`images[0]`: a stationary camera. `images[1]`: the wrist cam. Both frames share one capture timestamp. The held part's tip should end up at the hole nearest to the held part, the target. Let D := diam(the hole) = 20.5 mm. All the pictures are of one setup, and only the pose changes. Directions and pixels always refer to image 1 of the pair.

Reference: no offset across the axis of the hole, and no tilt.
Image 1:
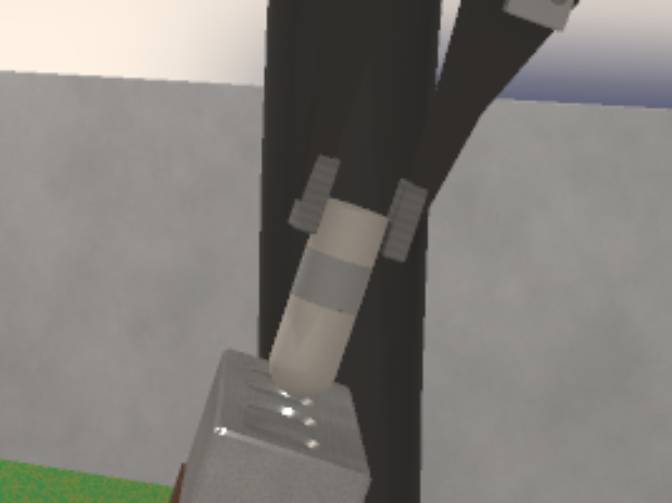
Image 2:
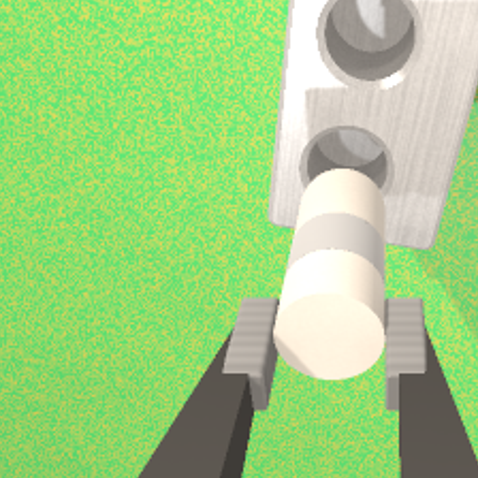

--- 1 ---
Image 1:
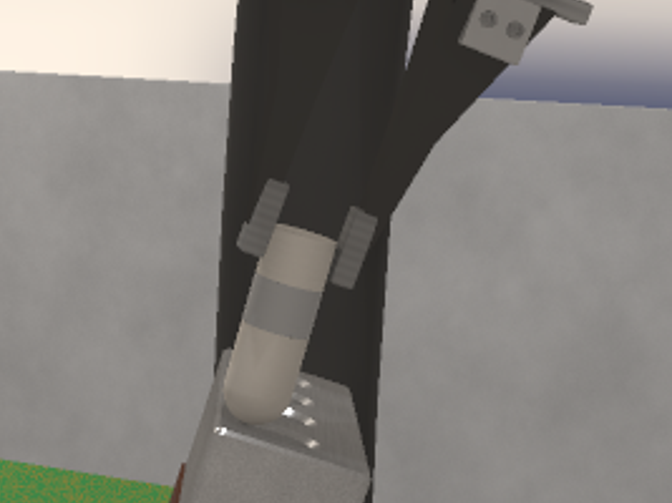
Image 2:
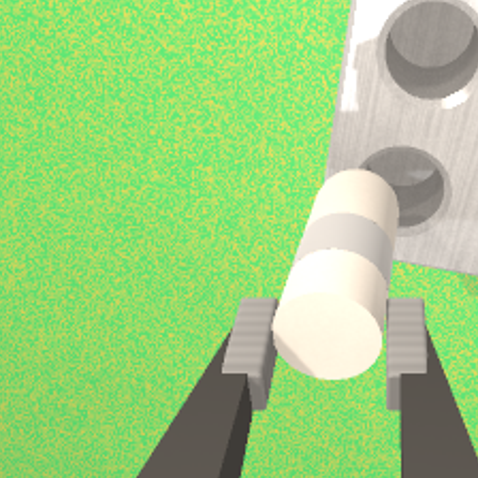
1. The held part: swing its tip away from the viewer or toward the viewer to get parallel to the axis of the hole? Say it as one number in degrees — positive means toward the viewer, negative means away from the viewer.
0
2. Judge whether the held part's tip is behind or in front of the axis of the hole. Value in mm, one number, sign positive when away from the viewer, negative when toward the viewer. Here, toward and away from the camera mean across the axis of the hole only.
-2
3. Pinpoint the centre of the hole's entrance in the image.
(280, 433)
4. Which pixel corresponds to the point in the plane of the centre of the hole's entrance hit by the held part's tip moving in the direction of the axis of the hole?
(247, 424)

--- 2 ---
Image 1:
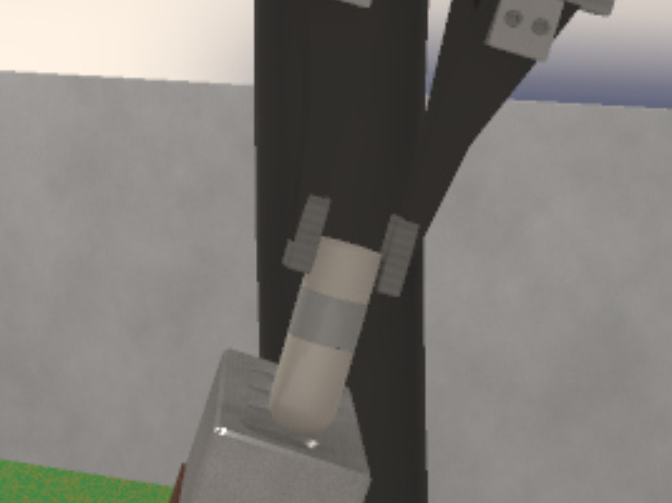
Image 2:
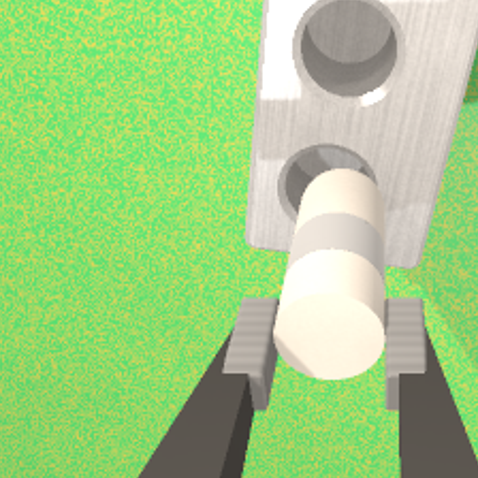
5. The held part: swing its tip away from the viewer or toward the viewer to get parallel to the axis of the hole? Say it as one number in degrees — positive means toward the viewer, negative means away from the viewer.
0
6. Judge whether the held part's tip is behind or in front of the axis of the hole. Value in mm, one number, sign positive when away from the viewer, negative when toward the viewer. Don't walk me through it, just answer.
1
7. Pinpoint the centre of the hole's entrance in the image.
(280, 433)
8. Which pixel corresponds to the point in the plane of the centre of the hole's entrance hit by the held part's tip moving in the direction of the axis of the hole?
(293, 437)

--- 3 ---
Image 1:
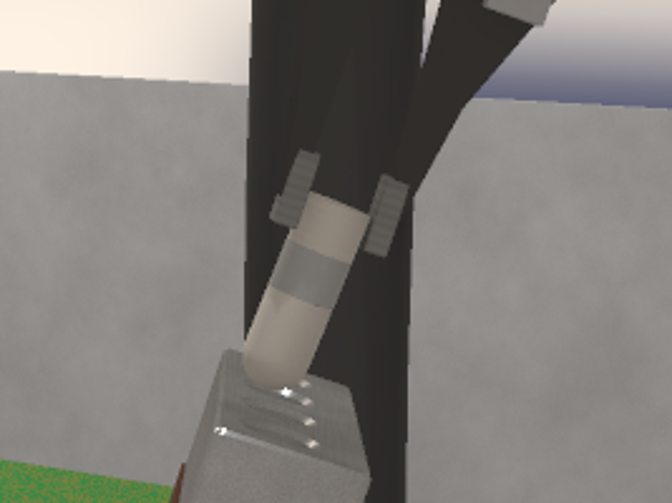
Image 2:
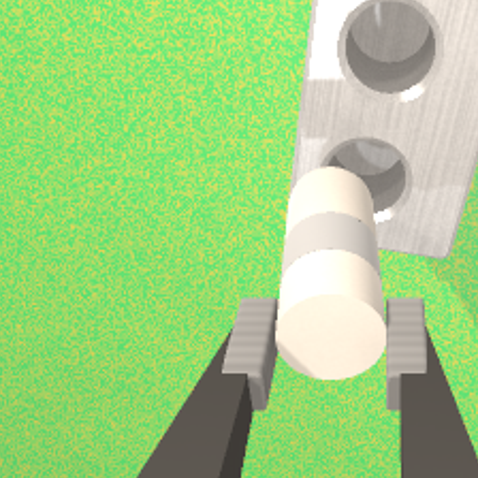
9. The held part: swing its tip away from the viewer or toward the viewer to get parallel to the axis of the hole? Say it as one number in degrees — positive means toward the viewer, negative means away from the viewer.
-1
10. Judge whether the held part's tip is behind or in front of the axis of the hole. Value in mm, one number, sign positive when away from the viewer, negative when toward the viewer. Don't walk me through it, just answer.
1
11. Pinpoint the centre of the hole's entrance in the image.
(280, 433)
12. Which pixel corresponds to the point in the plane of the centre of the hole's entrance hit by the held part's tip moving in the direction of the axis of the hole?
(251, 423)

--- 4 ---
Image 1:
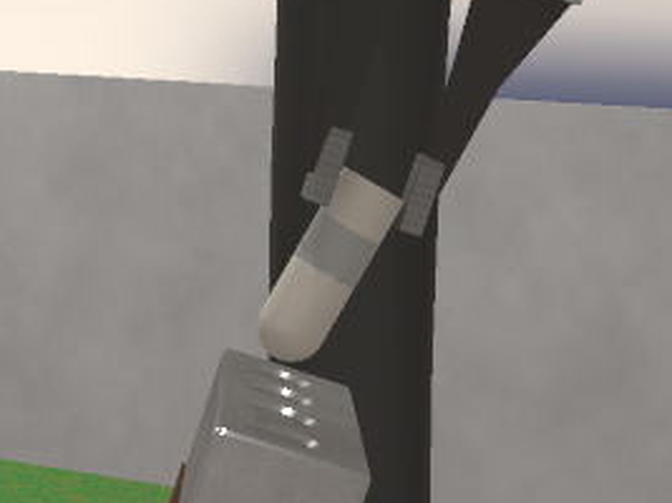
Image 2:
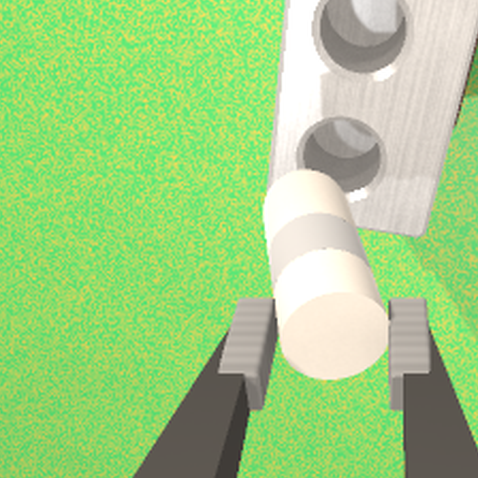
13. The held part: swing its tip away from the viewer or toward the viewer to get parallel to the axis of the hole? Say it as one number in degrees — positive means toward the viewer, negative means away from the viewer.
-3
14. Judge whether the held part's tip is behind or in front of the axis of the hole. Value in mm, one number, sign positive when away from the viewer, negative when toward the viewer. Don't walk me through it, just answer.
-1
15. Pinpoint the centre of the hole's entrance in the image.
(280, 433)
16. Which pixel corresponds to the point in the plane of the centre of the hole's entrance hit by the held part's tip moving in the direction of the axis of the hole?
(251, 425)
